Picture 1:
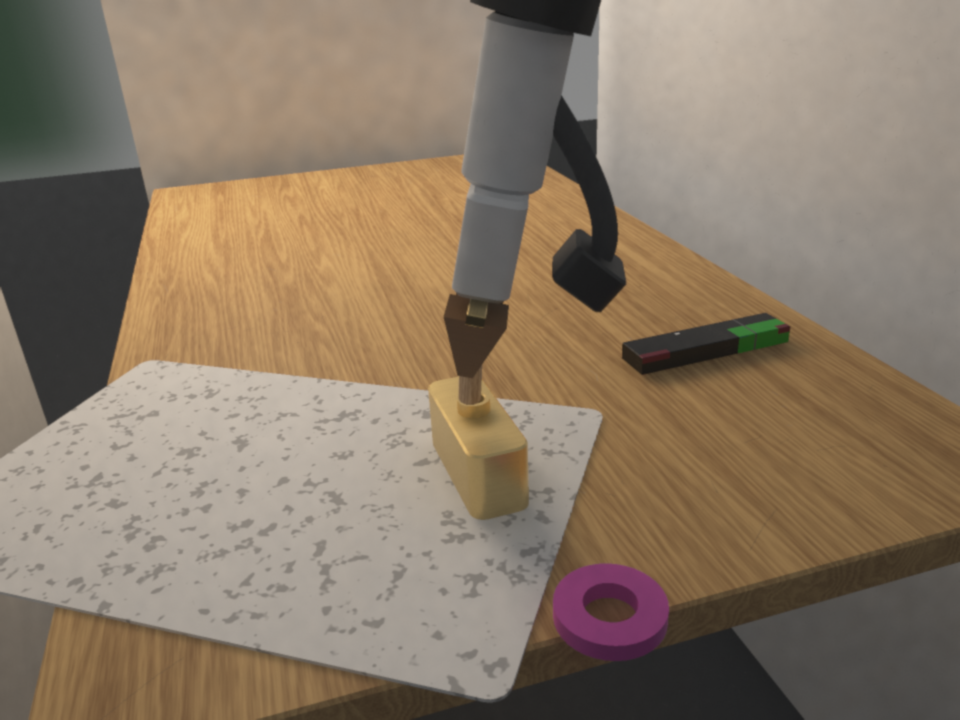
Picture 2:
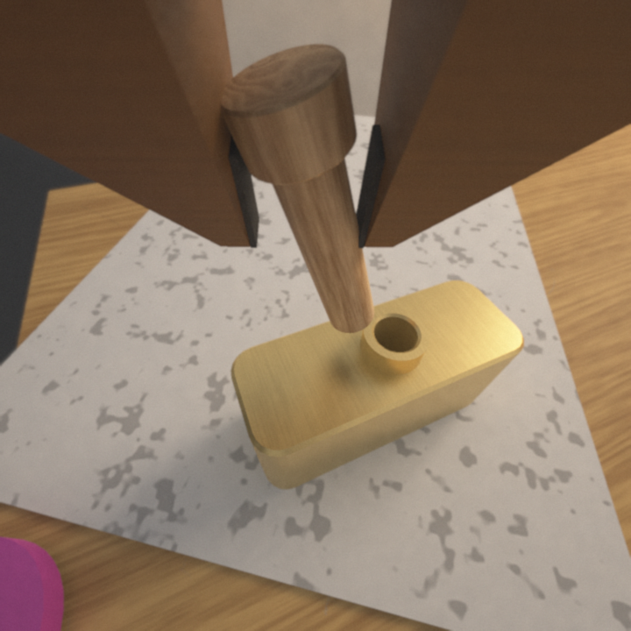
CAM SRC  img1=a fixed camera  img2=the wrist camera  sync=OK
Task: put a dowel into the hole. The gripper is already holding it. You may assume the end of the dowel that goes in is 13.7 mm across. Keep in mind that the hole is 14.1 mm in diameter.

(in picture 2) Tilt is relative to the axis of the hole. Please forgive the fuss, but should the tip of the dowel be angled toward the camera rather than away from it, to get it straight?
Yes
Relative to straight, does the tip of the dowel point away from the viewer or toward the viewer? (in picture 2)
away
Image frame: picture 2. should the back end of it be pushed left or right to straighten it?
right
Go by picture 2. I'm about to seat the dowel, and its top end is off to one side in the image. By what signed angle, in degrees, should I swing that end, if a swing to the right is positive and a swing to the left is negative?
13°
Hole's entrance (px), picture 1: (473, 397)
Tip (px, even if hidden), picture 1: (469, 398)
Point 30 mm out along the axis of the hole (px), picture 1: (470, 355)
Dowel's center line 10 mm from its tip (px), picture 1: (470, 386)
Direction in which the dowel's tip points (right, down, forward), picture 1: [-0.03, 0.73, 0.69]
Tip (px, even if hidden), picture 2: (351, 315)
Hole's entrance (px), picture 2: (396, 332)
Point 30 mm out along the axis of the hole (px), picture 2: (422, 261)
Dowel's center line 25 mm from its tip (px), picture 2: (334, 259)
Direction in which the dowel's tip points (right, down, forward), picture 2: [0.25, 0.53, 0.81]
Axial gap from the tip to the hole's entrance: 8 mm
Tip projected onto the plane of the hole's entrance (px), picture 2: (349, 331)
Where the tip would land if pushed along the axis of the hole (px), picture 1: (470, 409)
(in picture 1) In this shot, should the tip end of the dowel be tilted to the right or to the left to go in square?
It should be tilted to the right.
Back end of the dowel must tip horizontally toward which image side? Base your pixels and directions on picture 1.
Left
